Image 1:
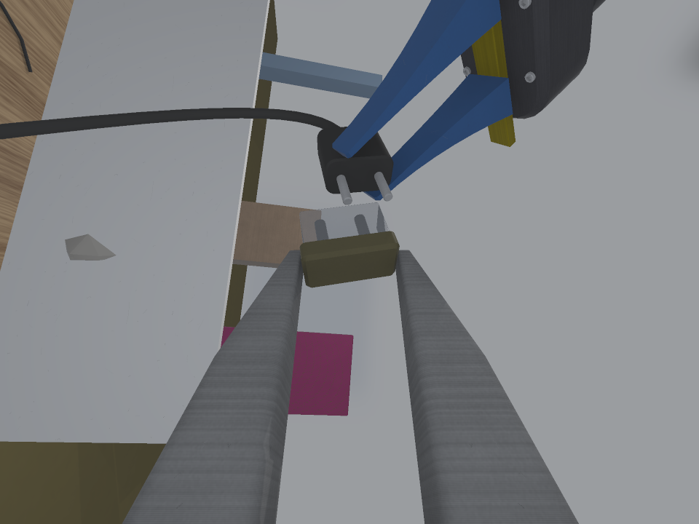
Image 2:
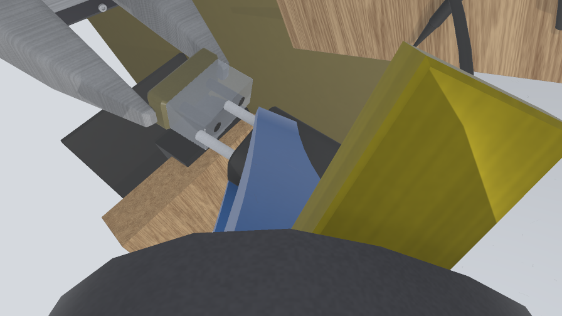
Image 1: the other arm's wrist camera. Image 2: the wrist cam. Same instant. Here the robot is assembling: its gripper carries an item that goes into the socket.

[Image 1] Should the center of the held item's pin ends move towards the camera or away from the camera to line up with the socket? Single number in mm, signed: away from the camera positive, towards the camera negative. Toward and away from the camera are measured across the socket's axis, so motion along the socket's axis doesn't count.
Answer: +6.7
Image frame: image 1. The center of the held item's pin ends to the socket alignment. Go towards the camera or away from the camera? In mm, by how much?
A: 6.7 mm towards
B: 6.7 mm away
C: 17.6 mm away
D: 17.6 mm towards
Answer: B
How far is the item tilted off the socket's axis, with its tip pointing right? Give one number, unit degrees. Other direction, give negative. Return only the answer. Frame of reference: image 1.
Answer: 0
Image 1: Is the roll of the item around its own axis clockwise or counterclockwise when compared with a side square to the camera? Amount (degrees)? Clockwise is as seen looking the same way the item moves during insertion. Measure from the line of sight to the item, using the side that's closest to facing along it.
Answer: 21° counterclockwise
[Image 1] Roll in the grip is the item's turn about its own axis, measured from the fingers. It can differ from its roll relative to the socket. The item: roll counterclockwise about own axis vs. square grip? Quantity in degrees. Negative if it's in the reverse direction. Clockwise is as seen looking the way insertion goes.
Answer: +32
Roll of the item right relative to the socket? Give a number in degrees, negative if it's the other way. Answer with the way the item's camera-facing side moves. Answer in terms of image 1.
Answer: +2
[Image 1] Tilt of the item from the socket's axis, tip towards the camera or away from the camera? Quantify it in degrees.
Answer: 0°
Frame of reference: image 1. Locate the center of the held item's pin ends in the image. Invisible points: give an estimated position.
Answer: (368, 199)
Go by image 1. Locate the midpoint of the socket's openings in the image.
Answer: (339, 220)
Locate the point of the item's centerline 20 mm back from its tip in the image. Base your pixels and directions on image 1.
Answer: (359, 175)
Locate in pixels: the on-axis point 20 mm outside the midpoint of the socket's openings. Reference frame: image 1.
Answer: (333, 195)
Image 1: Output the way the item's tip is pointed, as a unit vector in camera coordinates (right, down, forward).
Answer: [0.19, 0.74, -0.64]
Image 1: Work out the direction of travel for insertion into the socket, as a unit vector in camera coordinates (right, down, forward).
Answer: [0.19, 0.74, -0.64]
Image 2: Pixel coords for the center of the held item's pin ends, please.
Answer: (212, 118)
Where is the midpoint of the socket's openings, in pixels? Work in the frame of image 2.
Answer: (229, 114)
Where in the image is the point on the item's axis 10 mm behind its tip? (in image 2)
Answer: (232, 130)
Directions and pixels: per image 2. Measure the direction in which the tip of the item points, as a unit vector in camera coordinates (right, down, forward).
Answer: [-0.85, -0.51, 0.14]
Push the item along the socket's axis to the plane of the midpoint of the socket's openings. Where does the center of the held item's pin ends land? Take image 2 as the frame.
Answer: (212, 118)
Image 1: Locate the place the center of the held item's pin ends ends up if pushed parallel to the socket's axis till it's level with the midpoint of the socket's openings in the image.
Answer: (368, 200)
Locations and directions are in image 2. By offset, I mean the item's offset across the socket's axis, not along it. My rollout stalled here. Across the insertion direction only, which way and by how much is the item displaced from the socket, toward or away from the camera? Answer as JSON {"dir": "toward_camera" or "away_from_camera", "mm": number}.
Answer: {"dir": "toward_camera", "mm": 16.0}
